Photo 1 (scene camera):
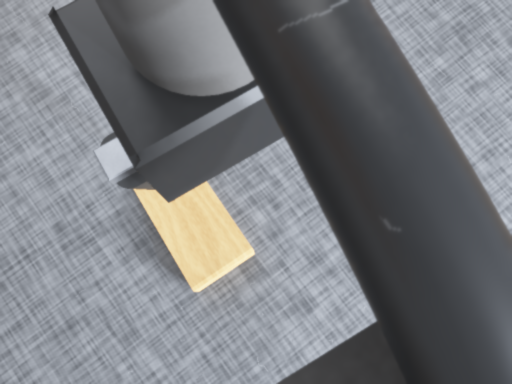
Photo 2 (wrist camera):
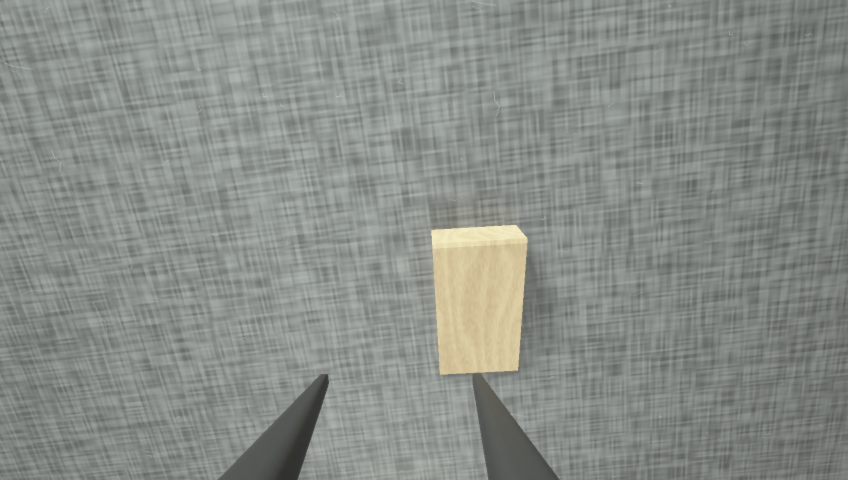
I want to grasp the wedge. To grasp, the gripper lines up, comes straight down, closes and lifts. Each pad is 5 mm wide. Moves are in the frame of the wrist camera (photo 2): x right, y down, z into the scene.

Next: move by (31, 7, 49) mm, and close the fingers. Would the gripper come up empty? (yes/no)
yes

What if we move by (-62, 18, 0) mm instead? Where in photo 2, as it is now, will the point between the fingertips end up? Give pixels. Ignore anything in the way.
(229, 428)

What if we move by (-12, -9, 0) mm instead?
(366, 354)
